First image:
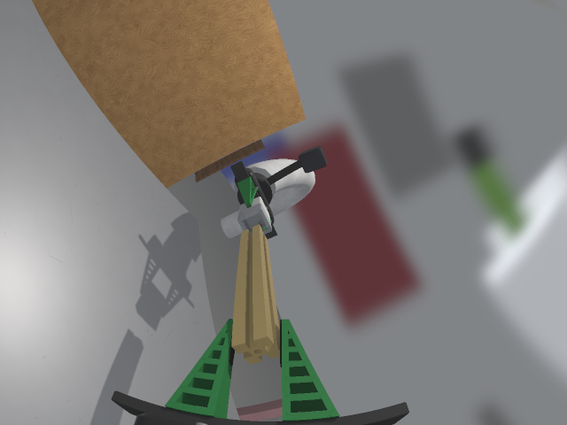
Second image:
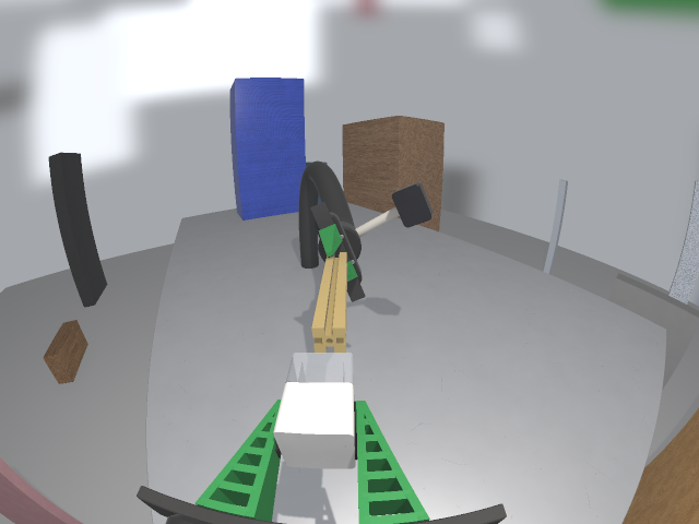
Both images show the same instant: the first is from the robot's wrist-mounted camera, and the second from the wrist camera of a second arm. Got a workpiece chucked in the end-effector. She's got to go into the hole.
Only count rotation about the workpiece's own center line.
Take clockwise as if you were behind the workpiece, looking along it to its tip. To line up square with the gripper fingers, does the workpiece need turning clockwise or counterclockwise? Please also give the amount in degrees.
Clockwise, 21 deg
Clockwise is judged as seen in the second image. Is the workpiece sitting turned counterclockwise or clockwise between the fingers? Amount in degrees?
Clockwise, 21 deg
